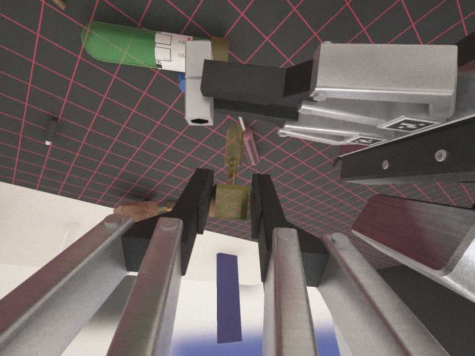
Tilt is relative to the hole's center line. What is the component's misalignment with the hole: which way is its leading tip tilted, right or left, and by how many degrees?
Right, 5 degrees

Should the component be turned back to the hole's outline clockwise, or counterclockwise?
counterclockwise

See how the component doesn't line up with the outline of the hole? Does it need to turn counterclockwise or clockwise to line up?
counterclockwise

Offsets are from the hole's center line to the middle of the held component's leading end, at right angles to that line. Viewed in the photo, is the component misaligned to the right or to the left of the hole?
Right

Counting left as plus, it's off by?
-16.8 mm

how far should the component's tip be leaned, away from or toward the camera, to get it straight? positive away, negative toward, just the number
-5°

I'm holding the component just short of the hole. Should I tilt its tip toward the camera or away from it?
Toward the camera.

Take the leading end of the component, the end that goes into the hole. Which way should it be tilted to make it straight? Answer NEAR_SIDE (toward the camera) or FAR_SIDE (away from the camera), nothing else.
NEAR_SIDE

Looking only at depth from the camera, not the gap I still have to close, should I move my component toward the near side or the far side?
Toward the far side.

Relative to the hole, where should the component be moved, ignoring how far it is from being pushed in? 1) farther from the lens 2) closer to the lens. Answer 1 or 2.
1

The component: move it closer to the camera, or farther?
Farther
